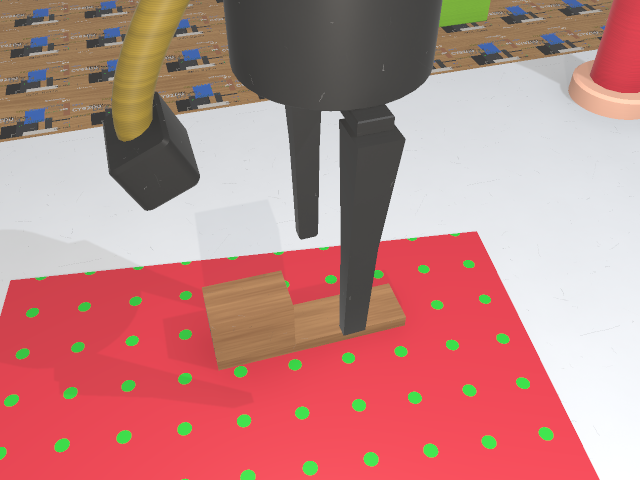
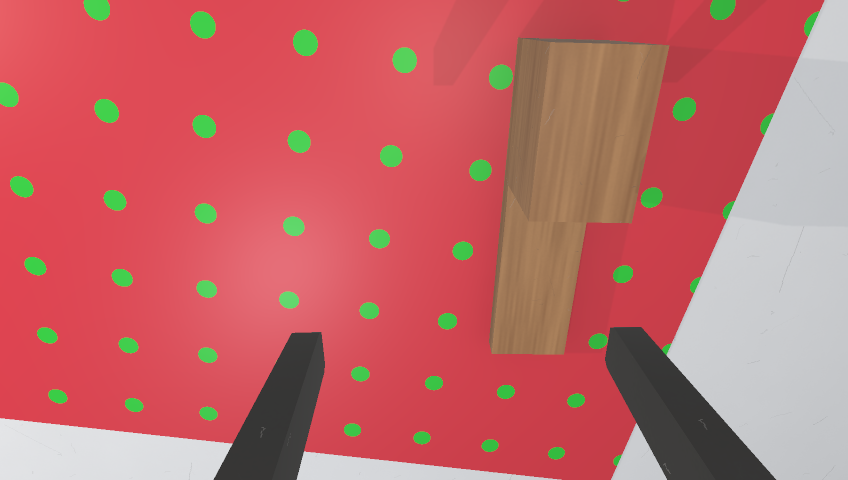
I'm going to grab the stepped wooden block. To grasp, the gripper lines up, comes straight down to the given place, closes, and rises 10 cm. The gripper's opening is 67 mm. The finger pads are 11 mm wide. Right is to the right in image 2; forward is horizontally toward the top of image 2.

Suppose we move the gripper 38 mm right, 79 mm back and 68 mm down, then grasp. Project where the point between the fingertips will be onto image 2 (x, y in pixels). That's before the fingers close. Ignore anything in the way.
[532, 401]

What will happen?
The fingers miss it, and close on air.
